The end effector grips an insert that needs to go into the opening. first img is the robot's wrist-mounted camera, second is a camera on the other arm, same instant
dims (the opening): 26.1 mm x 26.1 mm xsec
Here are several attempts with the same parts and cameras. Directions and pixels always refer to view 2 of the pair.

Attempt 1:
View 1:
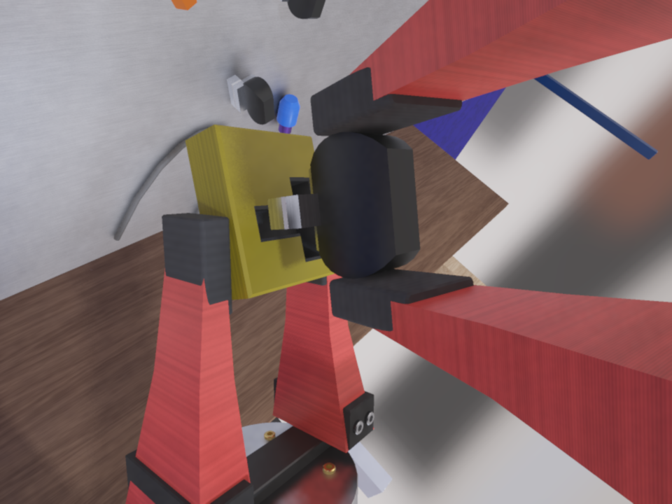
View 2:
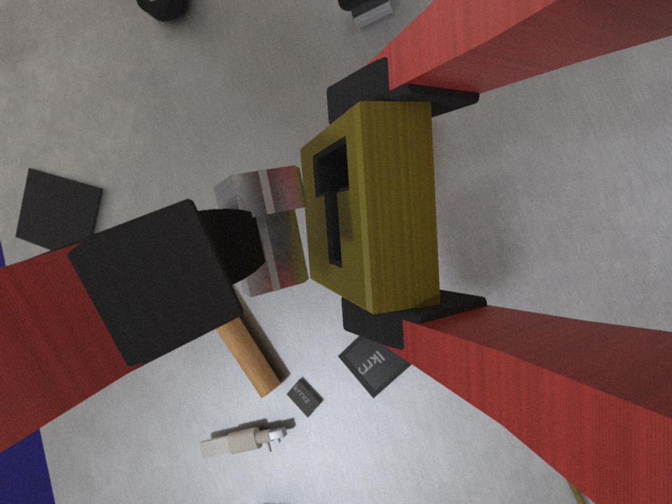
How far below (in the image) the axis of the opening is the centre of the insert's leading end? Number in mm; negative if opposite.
+3.9

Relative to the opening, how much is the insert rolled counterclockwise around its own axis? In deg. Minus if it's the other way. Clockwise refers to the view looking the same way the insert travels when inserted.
0.0
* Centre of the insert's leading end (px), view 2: (292, 226)
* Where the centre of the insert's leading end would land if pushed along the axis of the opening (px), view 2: (330, 223)
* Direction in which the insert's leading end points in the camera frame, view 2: [0.89, -0.23, 0.39]

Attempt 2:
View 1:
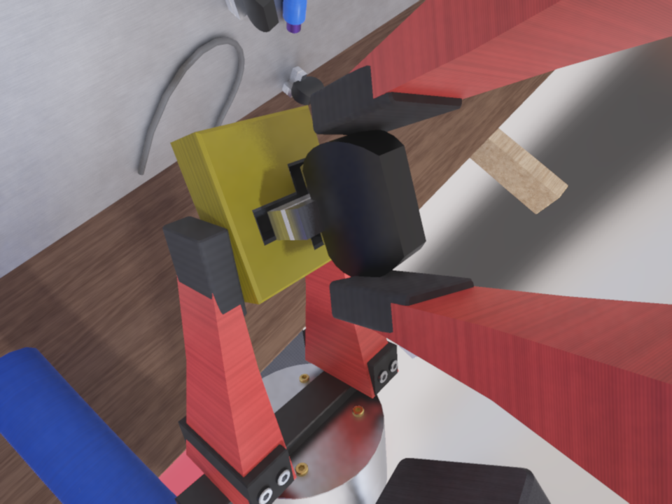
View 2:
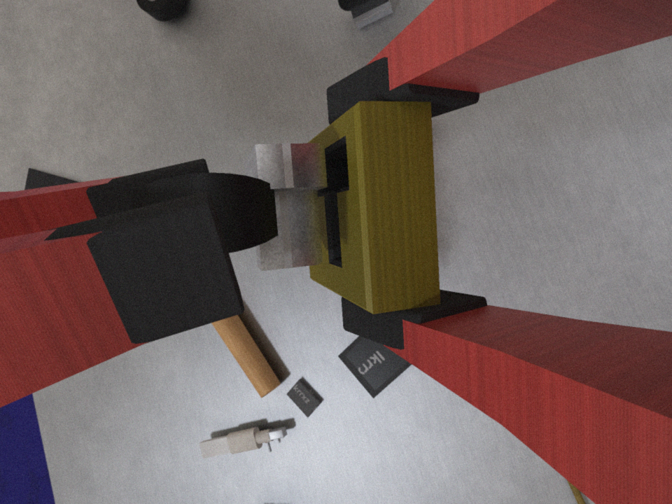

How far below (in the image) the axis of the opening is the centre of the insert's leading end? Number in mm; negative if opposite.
0.0

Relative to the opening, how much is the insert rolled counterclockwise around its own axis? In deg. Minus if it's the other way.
0.0
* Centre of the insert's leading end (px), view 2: (314, 208)
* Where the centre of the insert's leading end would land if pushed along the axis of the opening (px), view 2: (331, 207)
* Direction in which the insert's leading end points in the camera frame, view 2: [0.95, -0.10, 0.29]

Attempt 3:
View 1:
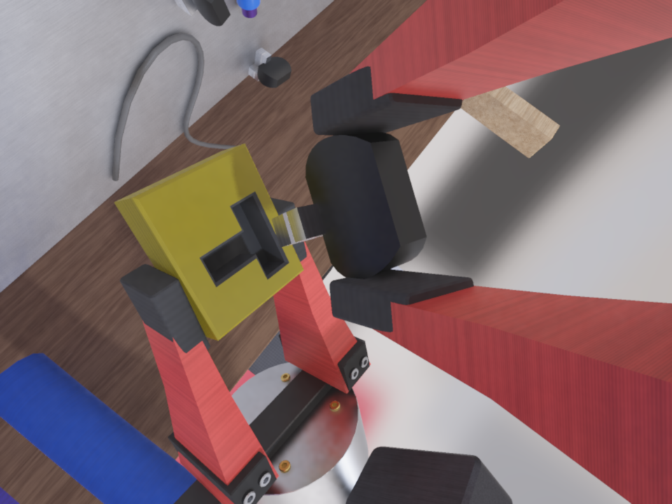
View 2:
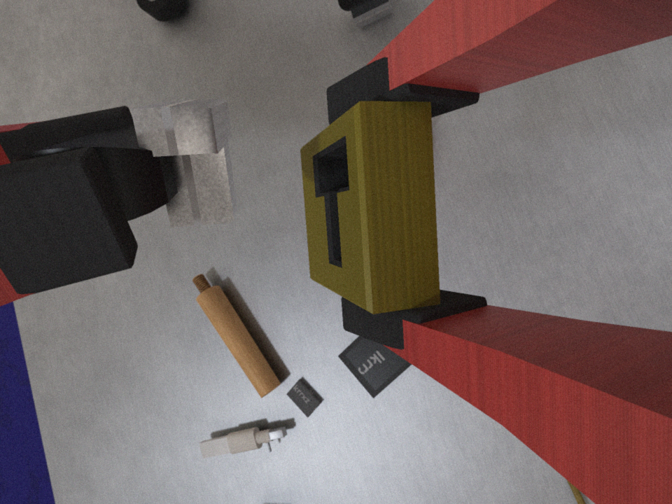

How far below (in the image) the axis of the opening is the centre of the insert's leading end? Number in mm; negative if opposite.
-11.4

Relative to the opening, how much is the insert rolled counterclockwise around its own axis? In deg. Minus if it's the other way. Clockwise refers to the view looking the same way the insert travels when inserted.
-17.8
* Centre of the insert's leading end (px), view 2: (228, 162)
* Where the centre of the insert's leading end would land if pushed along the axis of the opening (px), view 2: (325, 159)
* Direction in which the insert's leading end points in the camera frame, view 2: [0.99, -0.08, 0.09]

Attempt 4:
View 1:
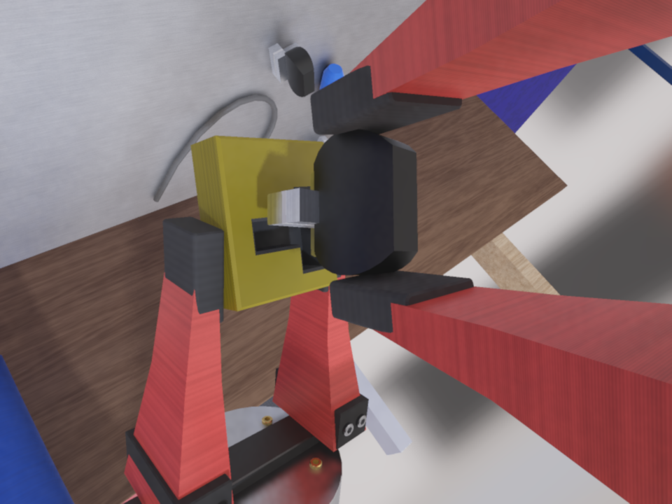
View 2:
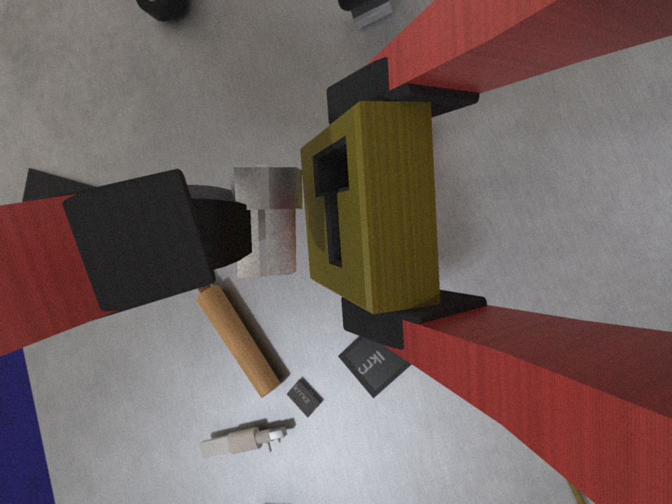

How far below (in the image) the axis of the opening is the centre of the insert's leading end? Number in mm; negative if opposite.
+2.2

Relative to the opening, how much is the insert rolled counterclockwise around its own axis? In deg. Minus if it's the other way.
-8.7
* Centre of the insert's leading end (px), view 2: (292, 219)
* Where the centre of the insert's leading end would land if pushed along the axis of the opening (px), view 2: (325, 216)
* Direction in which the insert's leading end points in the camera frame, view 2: [0.96, -0.05, 0.27]
